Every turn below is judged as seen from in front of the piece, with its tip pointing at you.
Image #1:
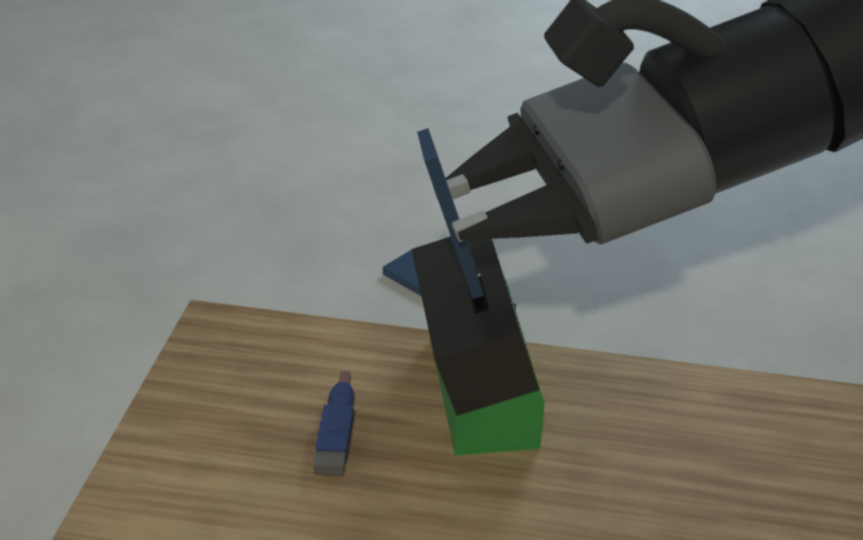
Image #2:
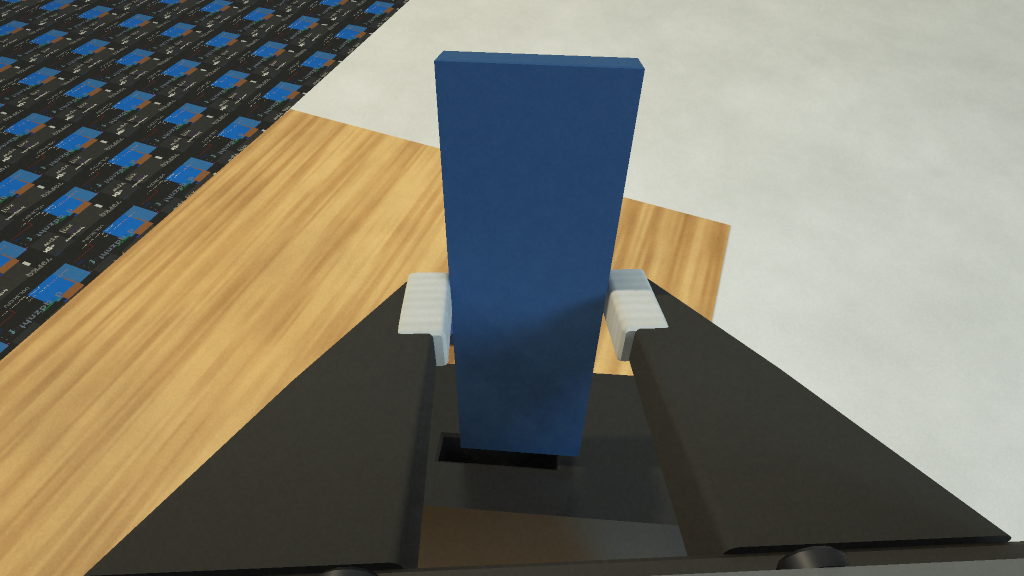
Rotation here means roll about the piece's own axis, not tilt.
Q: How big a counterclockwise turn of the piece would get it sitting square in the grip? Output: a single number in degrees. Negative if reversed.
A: -7.0
